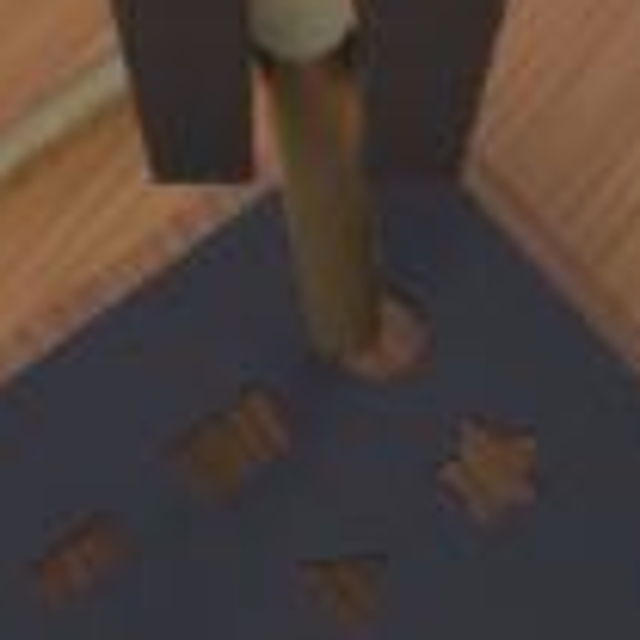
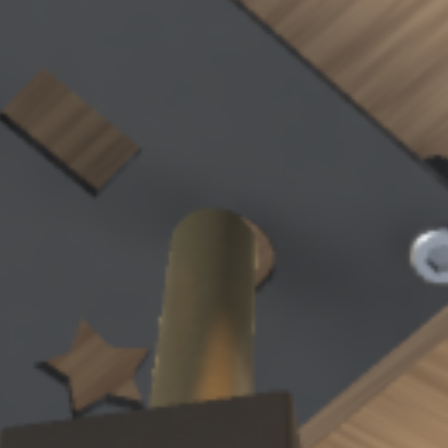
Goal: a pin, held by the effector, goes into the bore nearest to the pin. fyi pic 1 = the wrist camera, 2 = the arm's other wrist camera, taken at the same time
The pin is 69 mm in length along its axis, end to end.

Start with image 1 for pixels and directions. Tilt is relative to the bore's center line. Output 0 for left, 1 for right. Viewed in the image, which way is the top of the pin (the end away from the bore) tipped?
0
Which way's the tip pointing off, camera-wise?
Toward the camera.
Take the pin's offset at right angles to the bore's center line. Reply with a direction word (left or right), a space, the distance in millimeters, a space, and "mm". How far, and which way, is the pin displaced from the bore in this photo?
left 3.7 mm
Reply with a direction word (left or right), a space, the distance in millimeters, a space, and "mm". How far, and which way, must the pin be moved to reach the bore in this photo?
right 3.7 mm
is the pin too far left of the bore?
yes
